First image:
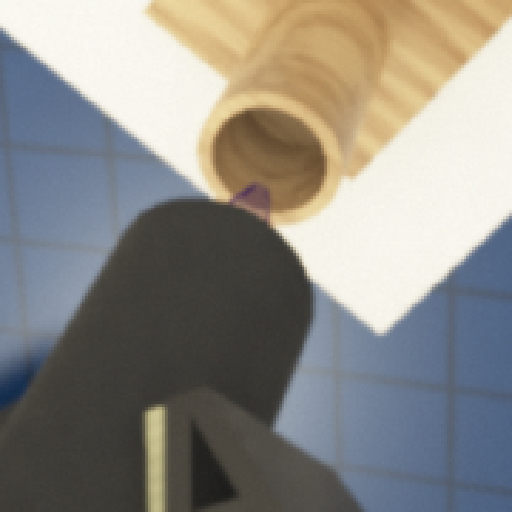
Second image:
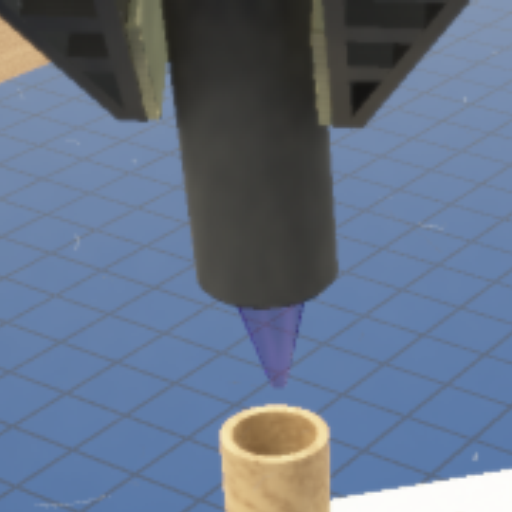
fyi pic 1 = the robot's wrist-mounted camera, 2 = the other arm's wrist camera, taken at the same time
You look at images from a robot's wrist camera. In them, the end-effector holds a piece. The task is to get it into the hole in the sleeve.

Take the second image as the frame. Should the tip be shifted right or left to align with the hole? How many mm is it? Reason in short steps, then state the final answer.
Tip at (278, 384), hole at (274, 433)
Gap along the axis ≈ 8.5 mm
Pushed straight in, it lands at (281, 433)
Its miss has a component of 6.5 px right
Scale that way ≈ 6.58 px/mm
Offset = 6.5 / 6.58 = 1.0 mm
Final answer: 1.0 mm left

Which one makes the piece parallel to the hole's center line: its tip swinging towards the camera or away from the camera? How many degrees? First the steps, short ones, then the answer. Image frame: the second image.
Tip at (278, 384)
50 mm back along its center line: (245, 42)
If it were straight, that would be at (262, 40)
The difference has a component of 1.7 px towards the camera
At about 2.62 px/mm, that's 1.7 / 2.62 = 0.6 mm
Its back end leans asin(0.6 / 50) = 1° that way, so its tip points away from the camera
Final answer: 1 degree towards

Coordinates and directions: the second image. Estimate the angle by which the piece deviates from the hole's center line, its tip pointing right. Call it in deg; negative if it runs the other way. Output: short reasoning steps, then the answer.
Tip at (278, 384)
50 mm back along its center line: (245, 42)
If it were straight, that would be at (262, 40)
The difference has a component of 17.1 px left
At about 7.82 px/mm, that's 17.1 / 7.82 = 2.2 mm
Its back end leans asin(2.2 / 50) = 3° that way, so its tip points right
Final answer: +3
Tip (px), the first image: (258, 192)
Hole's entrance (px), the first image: (268, 160)
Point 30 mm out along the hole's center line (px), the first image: (199, 306)
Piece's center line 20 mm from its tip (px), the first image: (206, 299)
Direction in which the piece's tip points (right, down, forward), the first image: [0.35, -0.37, 0.86]
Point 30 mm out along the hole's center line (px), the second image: (265, 248)
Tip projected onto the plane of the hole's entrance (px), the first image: (275, 156)

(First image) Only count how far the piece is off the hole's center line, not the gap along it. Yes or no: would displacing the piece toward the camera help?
No
